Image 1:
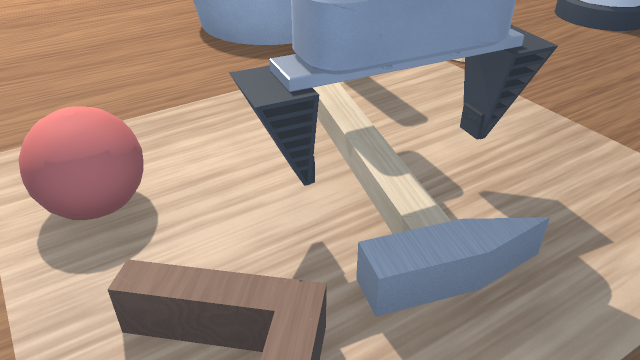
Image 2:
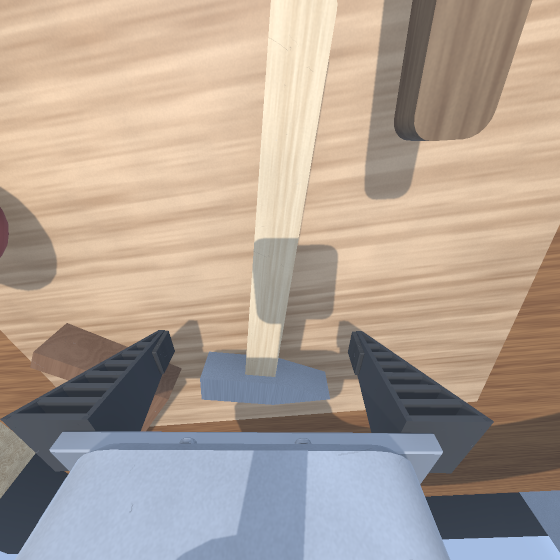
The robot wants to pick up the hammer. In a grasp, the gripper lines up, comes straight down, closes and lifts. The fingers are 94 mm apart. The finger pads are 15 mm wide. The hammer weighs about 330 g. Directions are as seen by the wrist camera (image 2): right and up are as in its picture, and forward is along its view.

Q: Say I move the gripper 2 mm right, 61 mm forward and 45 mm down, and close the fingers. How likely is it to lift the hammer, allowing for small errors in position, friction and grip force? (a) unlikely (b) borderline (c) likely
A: b

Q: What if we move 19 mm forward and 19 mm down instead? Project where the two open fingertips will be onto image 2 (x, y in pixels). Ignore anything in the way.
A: (186, 364) and (340, 365)

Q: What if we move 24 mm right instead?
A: (216, 340) and (393, 341)

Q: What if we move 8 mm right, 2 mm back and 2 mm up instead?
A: (185, 337) and (365, 338)
